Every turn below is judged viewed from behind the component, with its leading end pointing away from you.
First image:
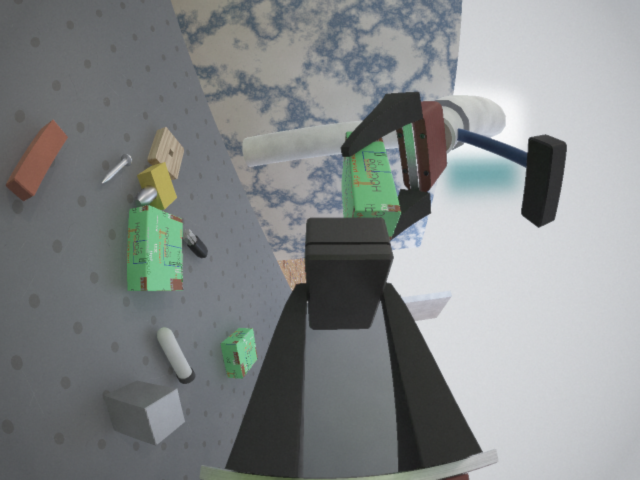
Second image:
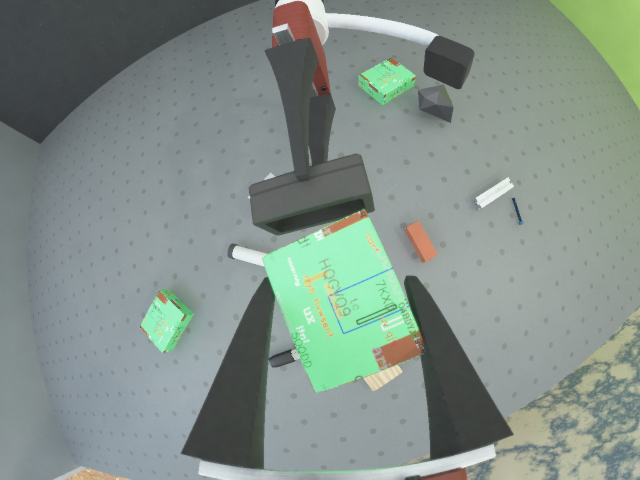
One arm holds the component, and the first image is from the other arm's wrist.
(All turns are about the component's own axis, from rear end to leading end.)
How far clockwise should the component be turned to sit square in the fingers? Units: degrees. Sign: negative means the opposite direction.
16
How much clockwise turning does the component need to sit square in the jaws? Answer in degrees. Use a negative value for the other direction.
16
